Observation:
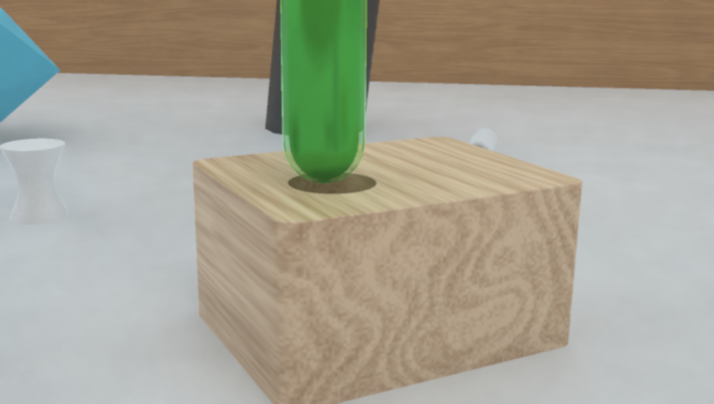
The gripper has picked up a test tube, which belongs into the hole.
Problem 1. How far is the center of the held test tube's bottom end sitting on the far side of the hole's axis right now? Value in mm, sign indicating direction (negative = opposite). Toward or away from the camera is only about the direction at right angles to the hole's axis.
0

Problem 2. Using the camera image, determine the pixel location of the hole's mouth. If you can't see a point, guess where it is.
(332, 182)

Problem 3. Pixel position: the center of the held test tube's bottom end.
(324, 181)

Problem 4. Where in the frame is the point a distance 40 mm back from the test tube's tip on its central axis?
(323, 33)

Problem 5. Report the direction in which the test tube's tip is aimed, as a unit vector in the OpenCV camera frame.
[-0.01, 0.96, 0.27]

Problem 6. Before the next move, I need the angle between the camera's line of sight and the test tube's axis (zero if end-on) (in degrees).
75.8°

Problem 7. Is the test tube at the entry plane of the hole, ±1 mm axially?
yes

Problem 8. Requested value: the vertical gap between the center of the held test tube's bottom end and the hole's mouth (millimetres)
0 mm

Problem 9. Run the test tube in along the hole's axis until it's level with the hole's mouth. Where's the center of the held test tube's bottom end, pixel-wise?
(324, 182)

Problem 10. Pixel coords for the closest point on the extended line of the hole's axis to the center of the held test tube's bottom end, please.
(332, 181)

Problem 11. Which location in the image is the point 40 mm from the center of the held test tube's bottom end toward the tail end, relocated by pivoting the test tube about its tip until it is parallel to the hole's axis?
(324, 33)
